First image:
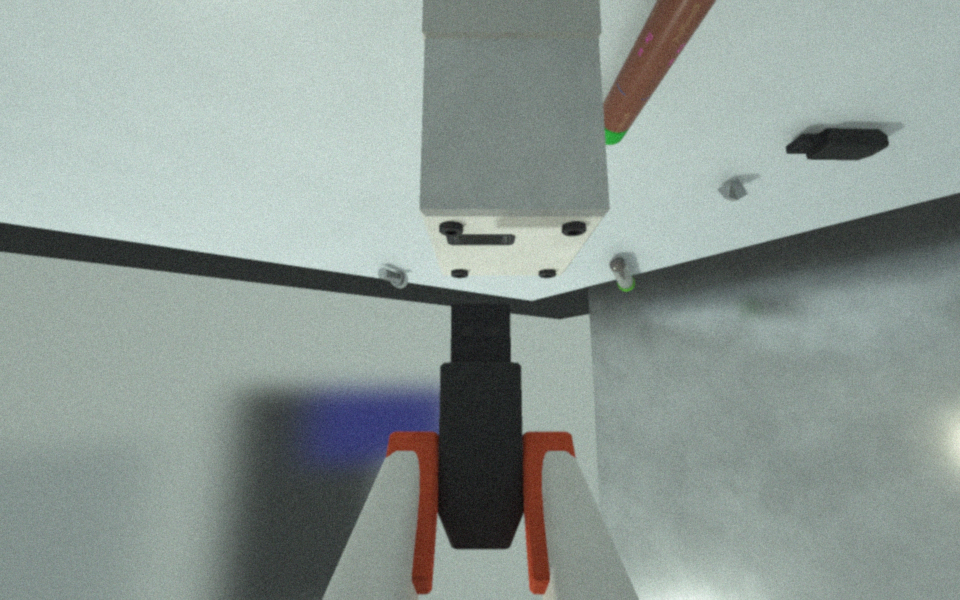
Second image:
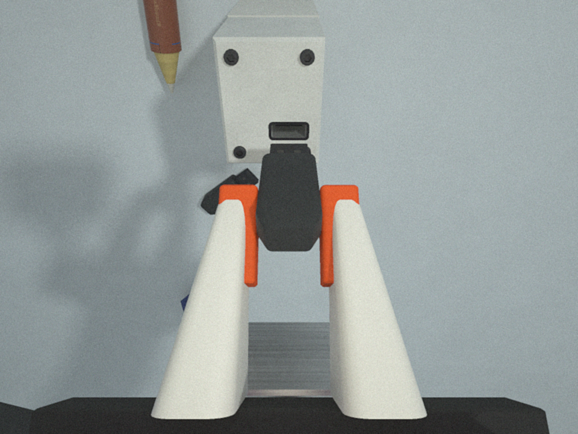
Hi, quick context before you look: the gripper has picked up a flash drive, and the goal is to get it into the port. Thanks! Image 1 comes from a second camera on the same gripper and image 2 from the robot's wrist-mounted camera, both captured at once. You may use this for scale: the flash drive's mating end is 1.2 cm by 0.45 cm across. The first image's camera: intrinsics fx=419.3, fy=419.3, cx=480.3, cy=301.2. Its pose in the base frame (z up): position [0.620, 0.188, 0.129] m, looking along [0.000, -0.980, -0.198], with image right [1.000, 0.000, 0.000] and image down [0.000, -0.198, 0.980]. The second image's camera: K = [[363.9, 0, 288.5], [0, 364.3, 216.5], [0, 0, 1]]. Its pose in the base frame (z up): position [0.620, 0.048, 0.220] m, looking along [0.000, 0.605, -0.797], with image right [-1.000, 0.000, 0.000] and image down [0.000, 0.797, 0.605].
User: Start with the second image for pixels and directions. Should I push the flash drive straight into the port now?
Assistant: Yes. It's lined up and straight, so guide it straight in.

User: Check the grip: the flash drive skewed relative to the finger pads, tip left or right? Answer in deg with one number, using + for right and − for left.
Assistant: 0
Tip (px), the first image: [480, 305]
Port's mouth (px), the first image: [480, 239]
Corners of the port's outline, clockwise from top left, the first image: [451, 235], [510, 235], [509, 243], [452, 243]
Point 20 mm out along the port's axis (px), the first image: [480, 332]
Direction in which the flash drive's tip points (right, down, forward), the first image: [0.00, -0.98, 0.20]
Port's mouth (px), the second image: [288, 131]
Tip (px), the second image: [289, 149]
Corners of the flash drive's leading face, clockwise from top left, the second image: [270, 143], [307, 143], [307, 155], [270, 155]
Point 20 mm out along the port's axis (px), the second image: [288, 157]
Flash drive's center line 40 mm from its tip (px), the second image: [288, 226]
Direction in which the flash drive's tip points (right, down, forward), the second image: [0.00, -0.60, 0.80]
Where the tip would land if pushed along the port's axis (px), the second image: [289, 131]
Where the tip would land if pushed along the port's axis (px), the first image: [480, 239]
